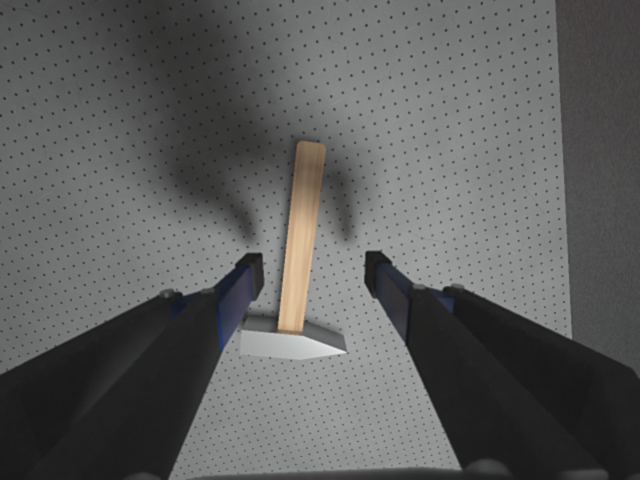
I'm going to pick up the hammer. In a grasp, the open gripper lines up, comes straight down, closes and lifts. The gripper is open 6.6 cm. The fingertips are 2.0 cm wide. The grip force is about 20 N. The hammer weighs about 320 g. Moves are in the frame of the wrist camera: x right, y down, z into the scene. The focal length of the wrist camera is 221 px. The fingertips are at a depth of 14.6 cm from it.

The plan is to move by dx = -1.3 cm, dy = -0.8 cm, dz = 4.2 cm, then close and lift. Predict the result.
It's held firmly, and lifts cleanly.

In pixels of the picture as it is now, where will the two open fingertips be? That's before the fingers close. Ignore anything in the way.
[260, 252] and [338, 251]

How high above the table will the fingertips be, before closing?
0.5 cm
